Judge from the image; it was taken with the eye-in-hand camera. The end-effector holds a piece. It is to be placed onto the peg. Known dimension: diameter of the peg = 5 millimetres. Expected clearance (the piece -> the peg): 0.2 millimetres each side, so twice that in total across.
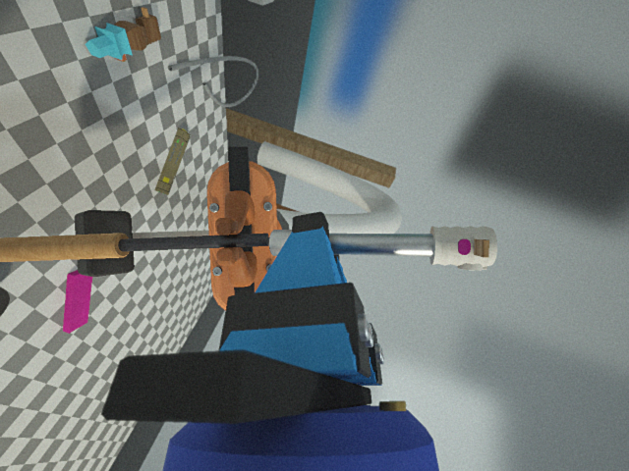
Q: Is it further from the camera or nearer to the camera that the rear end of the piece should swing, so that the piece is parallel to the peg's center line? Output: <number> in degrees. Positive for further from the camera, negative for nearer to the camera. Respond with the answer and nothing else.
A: 14.0

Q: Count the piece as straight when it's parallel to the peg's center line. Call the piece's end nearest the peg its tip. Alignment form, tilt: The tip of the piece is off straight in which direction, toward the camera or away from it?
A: The tip is off straight by 14.0° away from the camera.

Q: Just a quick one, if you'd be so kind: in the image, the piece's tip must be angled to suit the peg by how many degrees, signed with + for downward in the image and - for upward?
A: +2.8°

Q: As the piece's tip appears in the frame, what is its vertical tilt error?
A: Tip tilted up
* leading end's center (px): (274, 242)
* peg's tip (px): (267, 239)
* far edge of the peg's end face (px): (269, 239)
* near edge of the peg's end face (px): (266, 239)
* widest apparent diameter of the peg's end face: 13 px
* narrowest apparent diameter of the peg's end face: 3 px
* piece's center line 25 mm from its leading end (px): (339, 243)
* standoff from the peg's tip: 2.7 mm
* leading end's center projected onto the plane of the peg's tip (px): (267, 243)
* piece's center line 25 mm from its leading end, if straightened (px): (340, 240)
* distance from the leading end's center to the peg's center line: 1.9 mm
